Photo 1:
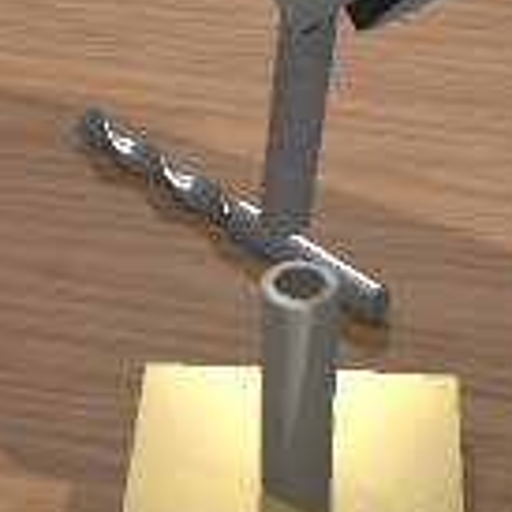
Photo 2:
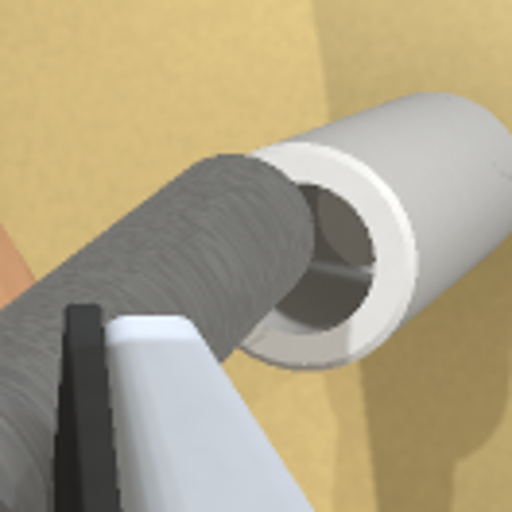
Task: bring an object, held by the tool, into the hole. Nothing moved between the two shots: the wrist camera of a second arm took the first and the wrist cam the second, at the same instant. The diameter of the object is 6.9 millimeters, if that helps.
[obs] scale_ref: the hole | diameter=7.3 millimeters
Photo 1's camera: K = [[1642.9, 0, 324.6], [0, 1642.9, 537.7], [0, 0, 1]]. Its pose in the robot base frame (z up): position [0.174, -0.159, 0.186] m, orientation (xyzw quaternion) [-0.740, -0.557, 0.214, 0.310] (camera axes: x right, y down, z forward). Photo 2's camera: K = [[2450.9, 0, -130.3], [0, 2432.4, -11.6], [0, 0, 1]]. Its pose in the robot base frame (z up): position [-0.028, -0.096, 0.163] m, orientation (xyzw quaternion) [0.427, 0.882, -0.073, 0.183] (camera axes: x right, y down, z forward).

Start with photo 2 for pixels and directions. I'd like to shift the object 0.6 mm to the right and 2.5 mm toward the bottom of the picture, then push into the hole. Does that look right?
No. Tilt the object's back end 6° toward the top of the picture, pivoting on its leading end. Then make that move, and guide it straight in.
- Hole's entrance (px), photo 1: (300, 282)
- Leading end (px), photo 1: (283, 223)
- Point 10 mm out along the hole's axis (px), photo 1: (301, 221)
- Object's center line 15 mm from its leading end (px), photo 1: (295, 129)
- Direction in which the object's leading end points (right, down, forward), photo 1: [-0.12, 0.65, 0.75]
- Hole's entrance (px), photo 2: (298, 258)
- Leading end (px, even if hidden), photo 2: (240, 227)
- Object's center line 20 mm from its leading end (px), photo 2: (104, 349)
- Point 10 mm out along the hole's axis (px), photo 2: (246, 288)
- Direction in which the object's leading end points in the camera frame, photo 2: [0.38, -0.13, 0.91]
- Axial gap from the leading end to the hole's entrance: 8.8 mm
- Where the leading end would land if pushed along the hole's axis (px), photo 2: (286, 205)
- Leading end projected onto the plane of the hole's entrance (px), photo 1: (282, 277)
